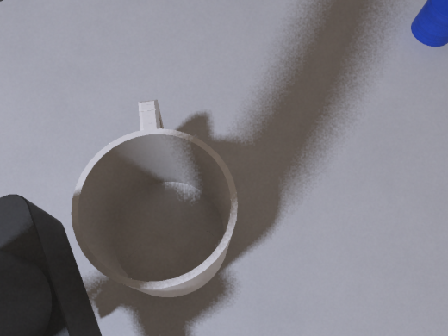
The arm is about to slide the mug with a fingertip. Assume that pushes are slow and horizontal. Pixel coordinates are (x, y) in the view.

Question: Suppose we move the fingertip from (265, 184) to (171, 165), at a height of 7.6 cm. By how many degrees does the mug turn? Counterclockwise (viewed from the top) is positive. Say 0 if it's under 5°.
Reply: 21
